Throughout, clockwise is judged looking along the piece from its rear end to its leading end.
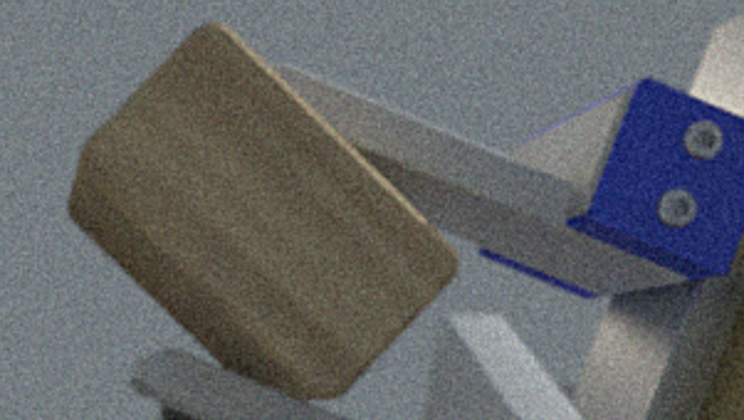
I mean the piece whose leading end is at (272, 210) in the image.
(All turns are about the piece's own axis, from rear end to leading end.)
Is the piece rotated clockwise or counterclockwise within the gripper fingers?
counterclockwise

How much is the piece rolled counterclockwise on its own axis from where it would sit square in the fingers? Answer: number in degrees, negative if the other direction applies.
22.1
